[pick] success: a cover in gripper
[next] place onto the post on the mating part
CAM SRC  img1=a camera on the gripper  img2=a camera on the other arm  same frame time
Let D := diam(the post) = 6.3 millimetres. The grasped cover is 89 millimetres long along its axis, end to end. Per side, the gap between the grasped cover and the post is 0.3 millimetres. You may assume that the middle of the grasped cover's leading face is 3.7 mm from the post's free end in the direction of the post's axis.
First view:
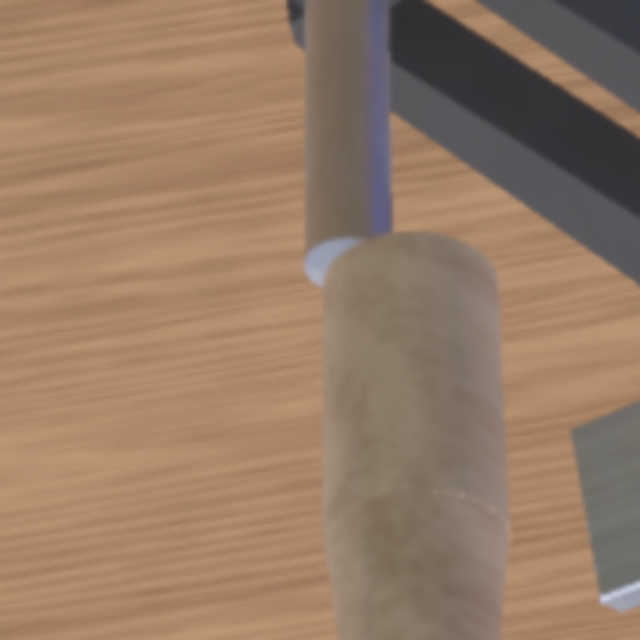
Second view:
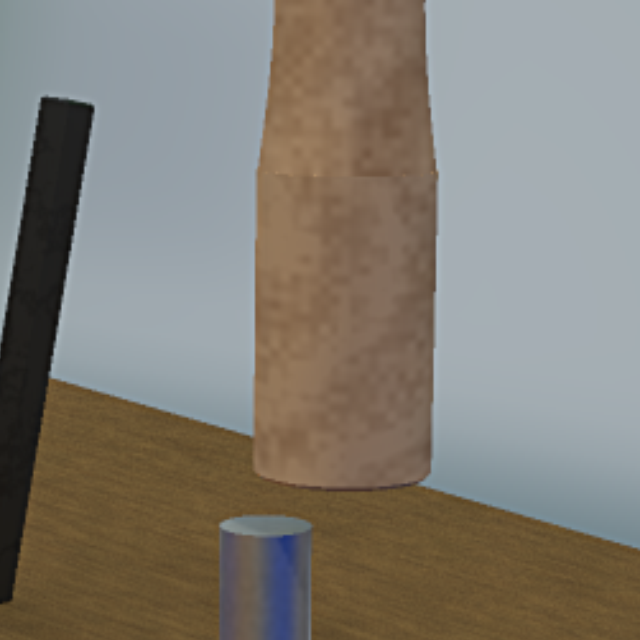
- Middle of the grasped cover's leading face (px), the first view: (410, 281)
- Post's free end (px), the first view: (349, 265)
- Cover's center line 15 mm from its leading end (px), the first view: (414, 468)
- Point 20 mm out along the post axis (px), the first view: (351, 510)
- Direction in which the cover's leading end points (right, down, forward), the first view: [-0.02, -0.79, 0.62]
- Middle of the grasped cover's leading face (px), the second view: (342, 473)
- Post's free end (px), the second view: (265, 525)
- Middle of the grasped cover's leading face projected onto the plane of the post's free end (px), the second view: (341, 526)
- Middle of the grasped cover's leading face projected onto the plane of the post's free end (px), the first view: (409, 239)
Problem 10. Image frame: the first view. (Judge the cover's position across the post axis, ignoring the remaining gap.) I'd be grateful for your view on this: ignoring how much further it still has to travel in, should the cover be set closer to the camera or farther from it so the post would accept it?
farther
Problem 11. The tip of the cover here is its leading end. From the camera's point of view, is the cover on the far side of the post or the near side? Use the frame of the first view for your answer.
The near side
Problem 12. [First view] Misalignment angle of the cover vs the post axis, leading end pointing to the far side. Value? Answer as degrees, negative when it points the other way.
0
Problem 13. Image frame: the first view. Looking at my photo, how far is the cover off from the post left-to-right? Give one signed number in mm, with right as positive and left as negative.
+4.2 mm
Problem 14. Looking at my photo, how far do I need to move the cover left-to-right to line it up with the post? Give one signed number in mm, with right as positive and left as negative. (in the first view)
-4.2 mm
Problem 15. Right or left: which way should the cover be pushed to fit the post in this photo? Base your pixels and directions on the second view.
It should be pushed to the left.
